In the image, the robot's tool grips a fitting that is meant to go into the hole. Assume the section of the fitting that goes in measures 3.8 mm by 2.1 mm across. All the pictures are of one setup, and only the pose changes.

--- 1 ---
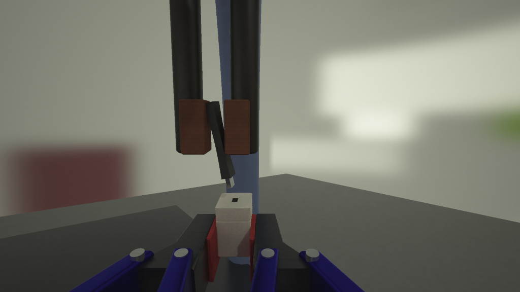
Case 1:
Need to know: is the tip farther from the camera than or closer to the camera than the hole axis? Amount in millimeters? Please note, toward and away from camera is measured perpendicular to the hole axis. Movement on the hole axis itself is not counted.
closer, 1.3 mm

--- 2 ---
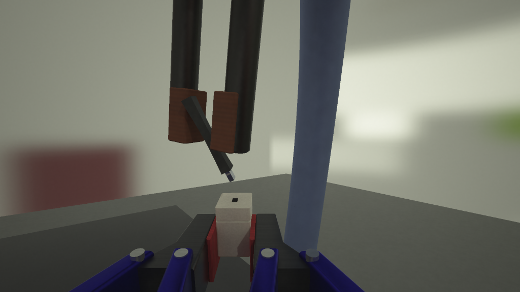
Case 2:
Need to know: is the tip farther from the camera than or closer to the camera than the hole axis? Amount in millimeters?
closer, 5.2 mm

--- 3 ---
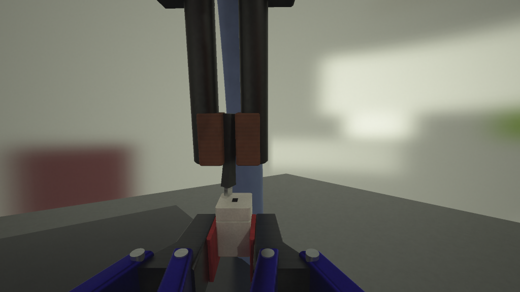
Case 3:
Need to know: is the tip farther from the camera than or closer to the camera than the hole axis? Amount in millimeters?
farther, 2.5 mm

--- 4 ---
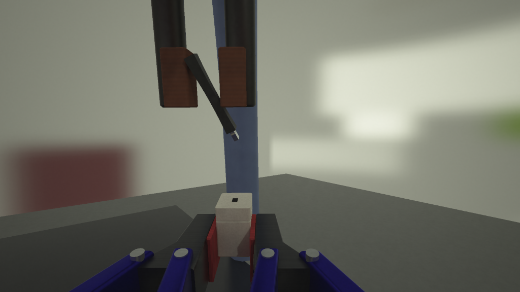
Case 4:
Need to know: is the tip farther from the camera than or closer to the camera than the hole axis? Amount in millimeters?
farther, 1.2 mm

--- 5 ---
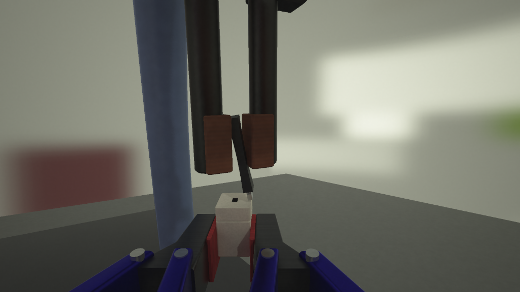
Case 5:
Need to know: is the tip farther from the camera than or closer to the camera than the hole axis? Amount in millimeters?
closer, 2.2 mm

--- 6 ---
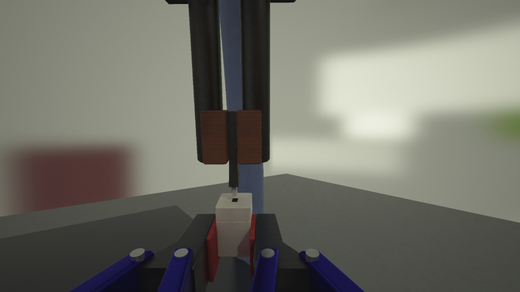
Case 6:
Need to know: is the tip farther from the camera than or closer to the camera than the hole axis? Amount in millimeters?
0.0 mm

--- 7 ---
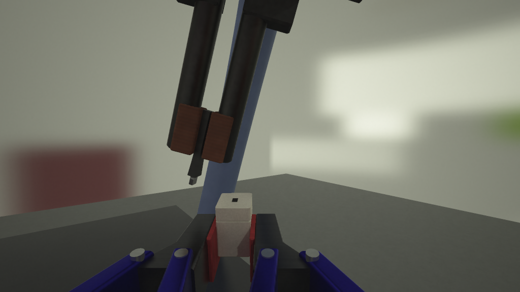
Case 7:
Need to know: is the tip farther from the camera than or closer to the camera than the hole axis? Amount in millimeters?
farther, 16.0 mm

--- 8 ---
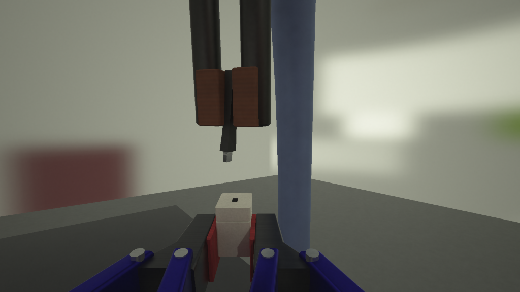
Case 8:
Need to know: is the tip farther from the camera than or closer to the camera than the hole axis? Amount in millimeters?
closer, 1.5 mm
